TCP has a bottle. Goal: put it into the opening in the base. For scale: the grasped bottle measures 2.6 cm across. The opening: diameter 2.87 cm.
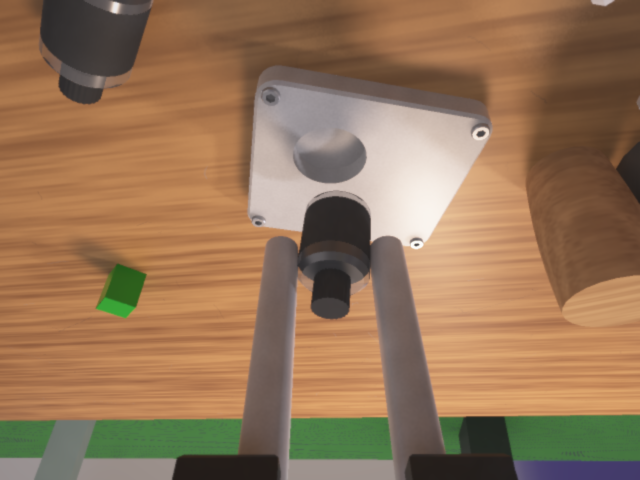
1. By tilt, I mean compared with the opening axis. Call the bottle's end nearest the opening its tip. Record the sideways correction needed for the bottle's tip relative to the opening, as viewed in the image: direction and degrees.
Left, 3°
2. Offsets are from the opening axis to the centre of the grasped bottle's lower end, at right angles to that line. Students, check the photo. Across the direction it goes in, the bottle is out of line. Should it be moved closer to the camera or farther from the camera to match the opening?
Closer
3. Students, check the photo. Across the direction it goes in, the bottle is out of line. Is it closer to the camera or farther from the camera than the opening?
Farther
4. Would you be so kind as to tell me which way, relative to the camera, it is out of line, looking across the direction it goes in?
Away from the camera
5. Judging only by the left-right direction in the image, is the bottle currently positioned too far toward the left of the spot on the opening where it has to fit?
No
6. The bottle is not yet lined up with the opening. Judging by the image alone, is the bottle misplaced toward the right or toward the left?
Toward the right
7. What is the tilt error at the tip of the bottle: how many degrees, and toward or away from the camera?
4° away from the camera
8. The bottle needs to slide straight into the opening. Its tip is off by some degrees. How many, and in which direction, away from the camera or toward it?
4 degrees, away from the camera.
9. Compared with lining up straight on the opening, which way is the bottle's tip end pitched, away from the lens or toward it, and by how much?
Away from the lens, 4°
